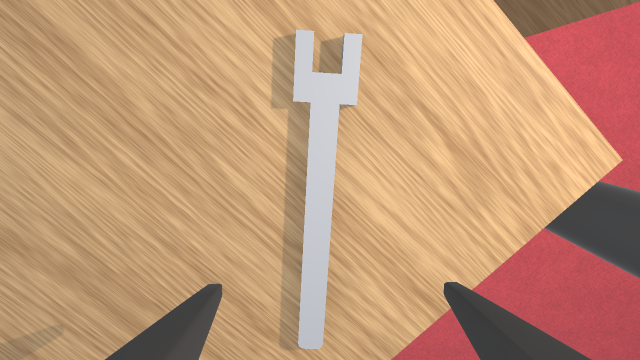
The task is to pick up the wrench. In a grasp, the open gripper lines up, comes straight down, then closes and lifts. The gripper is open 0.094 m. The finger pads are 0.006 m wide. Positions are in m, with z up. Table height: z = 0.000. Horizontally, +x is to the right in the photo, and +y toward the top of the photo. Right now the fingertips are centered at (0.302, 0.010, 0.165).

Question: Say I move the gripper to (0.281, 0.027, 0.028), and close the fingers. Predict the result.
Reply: The fingers miss it, and close on air.
